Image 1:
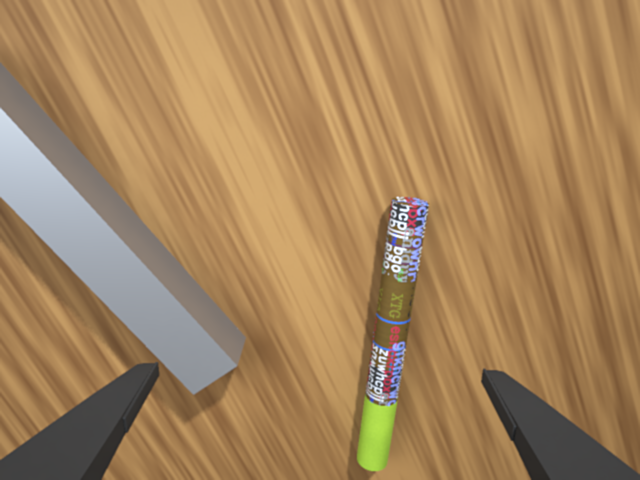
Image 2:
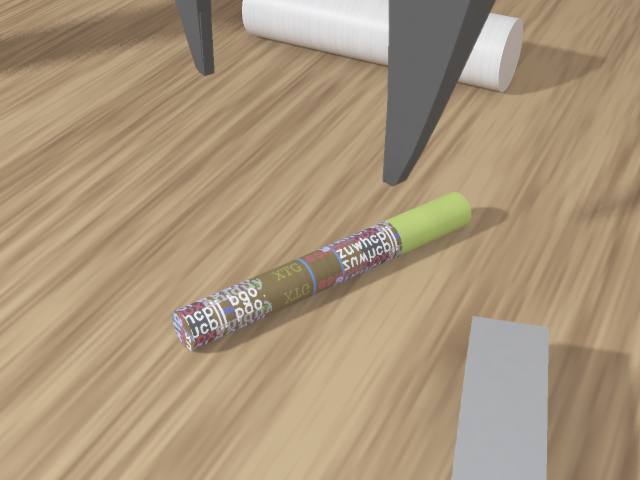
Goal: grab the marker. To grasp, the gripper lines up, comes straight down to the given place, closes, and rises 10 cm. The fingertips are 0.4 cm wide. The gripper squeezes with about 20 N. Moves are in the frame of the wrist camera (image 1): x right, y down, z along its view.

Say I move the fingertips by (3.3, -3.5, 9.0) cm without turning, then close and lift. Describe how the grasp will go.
It's held firmly, and lifts cleanly.
